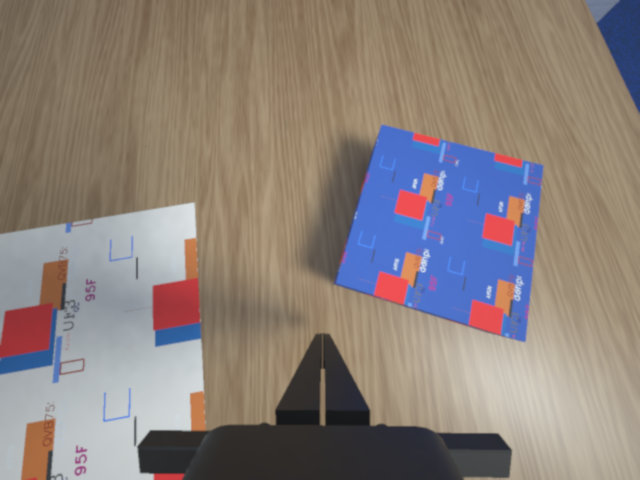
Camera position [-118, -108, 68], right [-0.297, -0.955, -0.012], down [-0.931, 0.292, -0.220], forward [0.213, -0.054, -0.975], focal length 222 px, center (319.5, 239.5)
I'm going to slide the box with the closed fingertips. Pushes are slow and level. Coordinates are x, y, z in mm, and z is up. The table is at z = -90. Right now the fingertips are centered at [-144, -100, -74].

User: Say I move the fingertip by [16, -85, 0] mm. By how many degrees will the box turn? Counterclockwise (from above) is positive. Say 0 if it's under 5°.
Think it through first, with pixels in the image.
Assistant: The push goes from [322, 336] to [442, 268].
In the image, it goes mostly right.
The center of mass is at [433, 227].
The push's line passes below the center of mass.
Pushing right, below the center of mass, turns it counterclockwise.
Answer: 19
